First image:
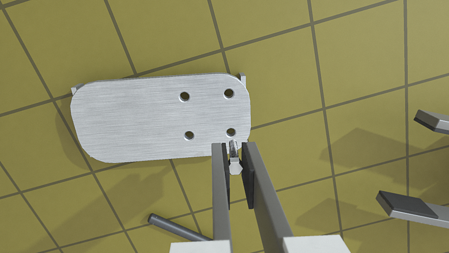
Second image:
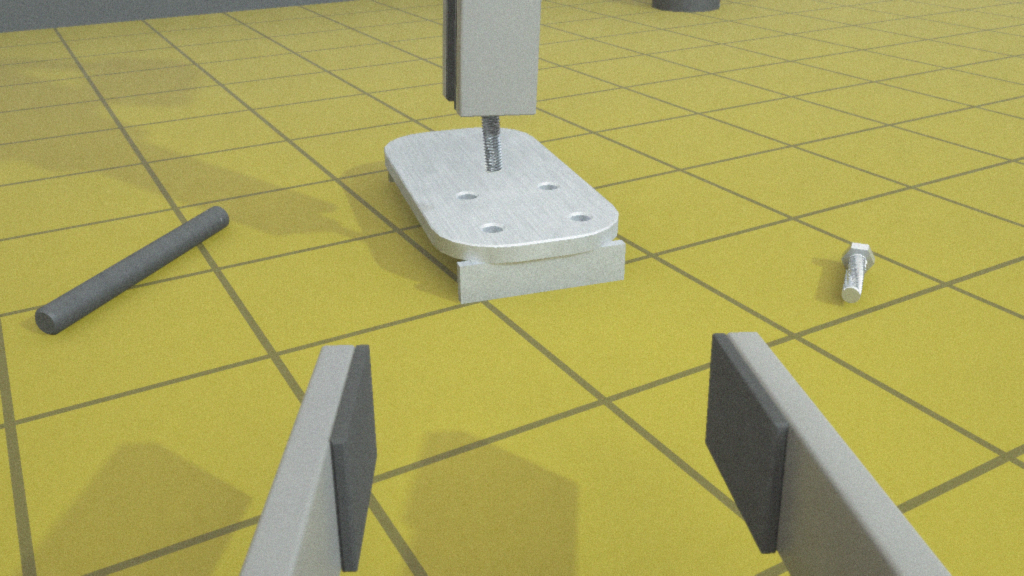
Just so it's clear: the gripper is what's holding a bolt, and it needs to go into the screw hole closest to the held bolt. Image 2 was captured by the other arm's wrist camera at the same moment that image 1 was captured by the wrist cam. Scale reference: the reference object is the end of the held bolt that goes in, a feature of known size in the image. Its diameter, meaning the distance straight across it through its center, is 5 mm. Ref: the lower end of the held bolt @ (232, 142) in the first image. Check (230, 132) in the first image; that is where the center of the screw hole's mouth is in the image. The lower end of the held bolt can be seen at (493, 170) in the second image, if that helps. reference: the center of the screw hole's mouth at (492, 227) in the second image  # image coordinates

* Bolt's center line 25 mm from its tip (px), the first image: (234, 165)
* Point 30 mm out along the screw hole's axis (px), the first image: (234, 154)
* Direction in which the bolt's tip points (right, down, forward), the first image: [-0.01, -0.42, 0.91]
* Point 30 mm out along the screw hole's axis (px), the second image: (490, 122)
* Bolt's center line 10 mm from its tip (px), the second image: (491, 134)
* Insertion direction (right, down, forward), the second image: [0.01, 0.90, 0.44]
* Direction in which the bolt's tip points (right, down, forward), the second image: [0.06, 0.91, 0.41]
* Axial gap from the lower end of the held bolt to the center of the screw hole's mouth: 17 mm
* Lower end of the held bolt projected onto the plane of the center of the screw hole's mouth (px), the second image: (494, 227)
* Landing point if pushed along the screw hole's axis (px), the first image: (230, 131)
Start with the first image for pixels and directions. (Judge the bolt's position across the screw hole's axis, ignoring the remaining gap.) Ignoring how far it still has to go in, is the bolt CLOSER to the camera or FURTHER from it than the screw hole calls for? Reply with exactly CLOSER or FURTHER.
CLOSER
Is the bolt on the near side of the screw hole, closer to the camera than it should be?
Yes
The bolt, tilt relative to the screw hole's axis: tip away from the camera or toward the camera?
Toward
